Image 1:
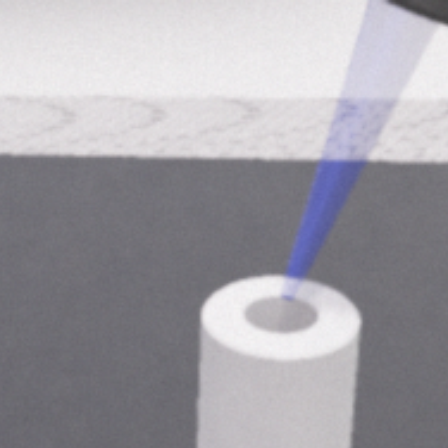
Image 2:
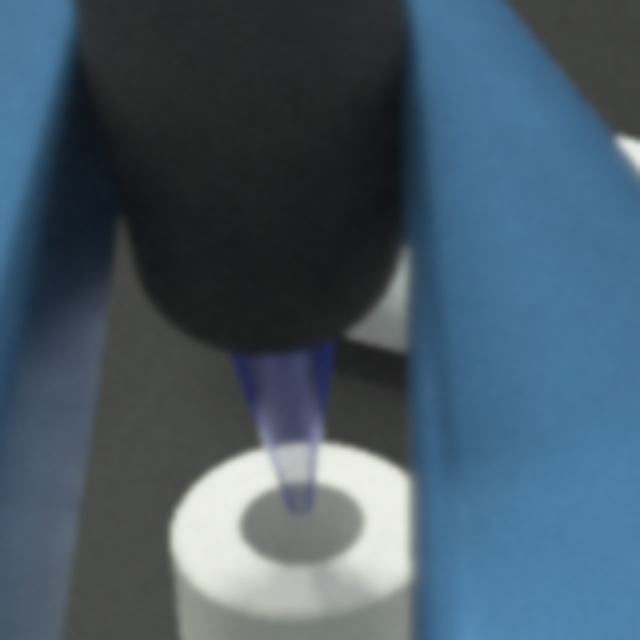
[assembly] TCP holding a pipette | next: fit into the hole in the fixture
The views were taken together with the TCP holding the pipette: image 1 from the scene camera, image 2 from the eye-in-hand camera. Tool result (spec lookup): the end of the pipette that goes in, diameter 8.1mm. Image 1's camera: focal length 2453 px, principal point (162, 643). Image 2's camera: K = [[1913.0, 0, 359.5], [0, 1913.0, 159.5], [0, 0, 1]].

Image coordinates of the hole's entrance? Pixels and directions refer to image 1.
(281, 314)
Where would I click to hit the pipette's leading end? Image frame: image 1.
(286, 297)
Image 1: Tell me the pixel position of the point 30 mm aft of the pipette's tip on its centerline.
(391, 42)
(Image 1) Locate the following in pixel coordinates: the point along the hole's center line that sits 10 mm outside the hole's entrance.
(285, 235)
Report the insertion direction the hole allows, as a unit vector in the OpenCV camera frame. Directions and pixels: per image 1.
[-0.02, 0.79, 0.61]
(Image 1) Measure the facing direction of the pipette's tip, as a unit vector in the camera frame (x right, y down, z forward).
[-0.36, 0.87, 0.32]
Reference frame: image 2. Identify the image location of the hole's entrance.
(302, 522)
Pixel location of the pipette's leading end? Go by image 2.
(300, 505)
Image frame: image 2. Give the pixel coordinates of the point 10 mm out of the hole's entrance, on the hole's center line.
(296, 404)
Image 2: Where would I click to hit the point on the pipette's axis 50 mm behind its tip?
(248, 61)
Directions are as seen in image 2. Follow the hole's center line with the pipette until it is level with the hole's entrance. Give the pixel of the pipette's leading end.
(301, 528)
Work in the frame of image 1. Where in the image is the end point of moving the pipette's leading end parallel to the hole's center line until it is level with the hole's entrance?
(285, 313)
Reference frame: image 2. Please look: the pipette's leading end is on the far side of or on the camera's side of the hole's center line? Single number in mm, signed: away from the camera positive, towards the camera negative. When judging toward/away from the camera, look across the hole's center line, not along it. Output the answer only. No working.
-1
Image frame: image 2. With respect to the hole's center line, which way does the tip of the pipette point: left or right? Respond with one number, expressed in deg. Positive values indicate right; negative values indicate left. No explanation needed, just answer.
+1
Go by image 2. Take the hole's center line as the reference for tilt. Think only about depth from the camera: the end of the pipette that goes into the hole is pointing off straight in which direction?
Away from the camera
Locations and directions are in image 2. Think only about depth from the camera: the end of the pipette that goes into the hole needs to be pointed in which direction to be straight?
Toward the camera
